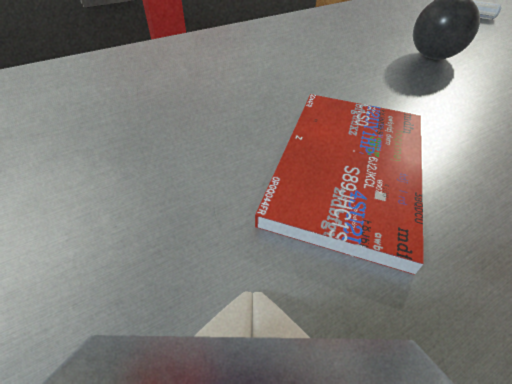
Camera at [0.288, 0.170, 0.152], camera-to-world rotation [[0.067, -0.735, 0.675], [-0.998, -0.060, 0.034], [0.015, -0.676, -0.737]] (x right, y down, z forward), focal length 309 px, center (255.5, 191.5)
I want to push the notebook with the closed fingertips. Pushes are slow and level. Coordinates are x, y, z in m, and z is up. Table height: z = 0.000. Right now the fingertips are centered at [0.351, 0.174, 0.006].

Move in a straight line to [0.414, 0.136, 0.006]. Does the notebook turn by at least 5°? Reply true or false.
false

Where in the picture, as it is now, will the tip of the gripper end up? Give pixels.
[320, 204]

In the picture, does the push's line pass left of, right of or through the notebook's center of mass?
Through it
